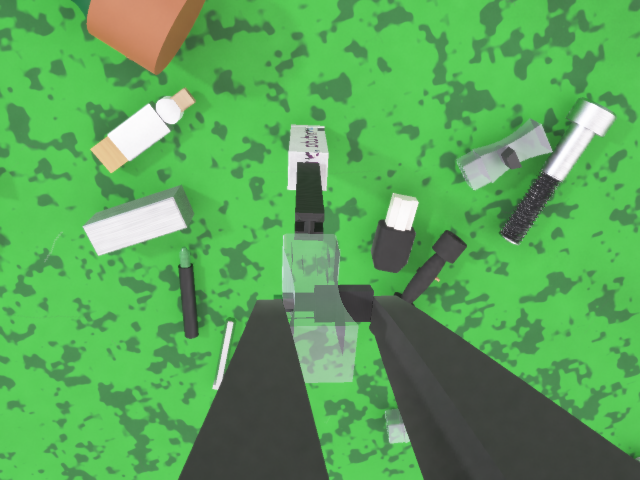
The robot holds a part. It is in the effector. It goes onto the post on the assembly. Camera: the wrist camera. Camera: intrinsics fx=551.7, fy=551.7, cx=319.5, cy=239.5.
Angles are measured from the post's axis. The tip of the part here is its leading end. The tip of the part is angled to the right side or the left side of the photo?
It is angled to the left side.

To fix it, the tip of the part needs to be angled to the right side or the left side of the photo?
It needs to be angled to the right side.

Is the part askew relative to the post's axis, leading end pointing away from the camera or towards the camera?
Towards

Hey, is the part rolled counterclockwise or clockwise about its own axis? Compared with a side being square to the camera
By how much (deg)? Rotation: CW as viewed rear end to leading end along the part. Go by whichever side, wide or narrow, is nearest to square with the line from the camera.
9 deg clockwise

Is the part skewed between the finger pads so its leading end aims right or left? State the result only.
Right

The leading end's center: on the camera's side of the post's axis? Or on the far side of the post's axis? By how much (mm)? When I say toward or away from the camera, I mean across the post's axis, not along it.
1.4 mm to the far side

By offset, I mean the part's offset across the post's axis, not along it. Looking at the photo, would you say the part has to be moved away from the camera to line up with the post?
No
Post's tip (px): (309, 229)
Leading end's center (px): (308, 256)
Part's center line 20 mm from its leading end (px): (314, 301)
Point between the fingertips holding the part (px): (326, 308)
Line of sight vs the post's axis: 22 deg
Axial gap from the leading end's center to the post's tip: 15.4 mm
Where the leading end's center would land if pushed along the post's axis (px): (308, 233)
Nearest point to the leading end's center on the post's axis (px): (309, 251)
